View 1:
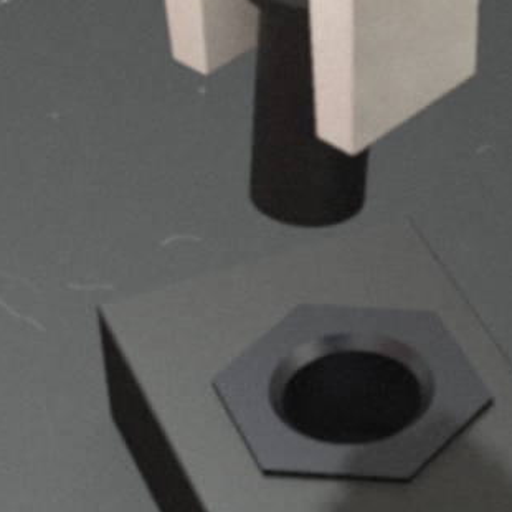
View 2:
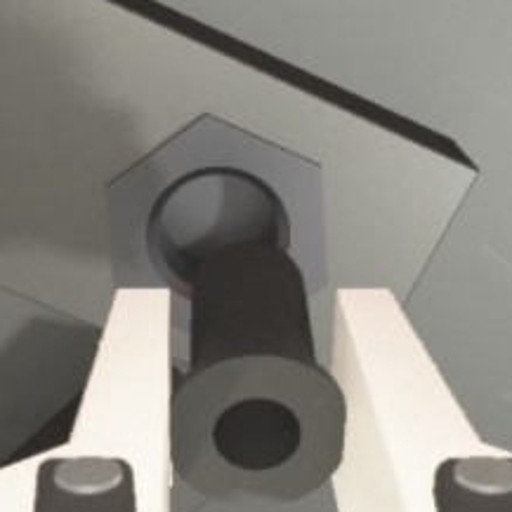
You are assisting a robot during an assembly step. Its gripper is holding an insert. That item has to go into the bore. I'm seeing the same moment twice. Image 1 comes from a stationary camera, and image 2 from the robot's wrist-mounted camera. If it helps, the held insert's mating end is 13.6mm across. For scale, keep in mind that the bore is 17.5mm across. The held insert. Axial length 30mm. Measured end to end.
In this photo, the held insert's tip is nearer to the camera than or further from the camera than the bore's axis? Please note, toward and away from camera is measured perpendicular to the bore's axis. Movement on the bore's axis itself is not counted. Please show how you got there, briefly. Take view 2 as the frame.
View 2: leading end at (248, 292), bore at (218, 237)
View 1: leading end at (307, 195), bore at (351, 387)
Let g be the gap along the axis, d the offset away from view 2's camera, and s the offset to the right in view 2
s ≈ 3.1 mm
In view 2 it looks 6.8 mm out along the axis: 0.3 g + 0.95 d - 0.03 s = 6.8
In view 1 it looks 22.6 mm out along the axis: 0.74 g + 0.53 d + 0.42 s = 22.6
Solving: g = 30.5 mm, d = -2.4 mm
Answer: Nearer

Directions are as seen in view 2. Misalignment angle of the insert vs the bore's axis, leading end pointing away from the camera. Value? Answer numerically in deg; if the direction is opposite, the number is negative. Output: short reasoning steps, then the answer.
If it were straight, the insert would be seen about 20° from end-on
It's seen about 28° from end-on
Its rear end leans 28 - 20 = 8° further from the camera, so its leading end points nearer to the camera
Answer: -8

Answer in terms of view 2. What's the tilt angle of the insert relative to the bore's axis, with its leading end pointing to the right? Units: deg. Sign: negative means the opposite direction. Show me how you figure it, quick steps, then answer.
Leading end at (248, 292)
20 mm back along its center line: (253, 381)
If it were straight, that would be at (257, 359)
The difference has a component of 5.6 px to the left
At about 9.6 px/mm, that's 5.6 / 9.6 = 0.6 mm
Its rear end leans asin(0.6 / 20) = 2° that way, so its leading end points to the right
Answer: 2

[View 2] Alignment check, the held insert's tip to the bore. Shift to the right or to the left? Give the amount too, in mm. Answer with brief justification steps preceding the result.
Leading end at (248, 292), bore at (218, 237)
Gap along the axis ≈ 30.5 mm
Pushed straight in, it lands at (238, 218)
Its miss has a component of 22.0 px to the right
Scale that way ≈ 7.04 px/mm
Offset = 22.0 / 7.04 = 3.1 mm
Answer: Left, 3.1 mm
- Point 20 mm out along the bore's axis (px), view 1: (345, 263)
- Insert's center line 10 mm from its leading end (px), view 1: (312, 122)
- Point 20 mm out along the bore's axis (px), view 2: (221, 285)
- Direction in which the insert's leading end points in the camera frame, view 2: [0.01, -0.55, 0.84]
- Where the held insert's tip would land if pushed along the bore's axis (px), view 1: (319, 389)
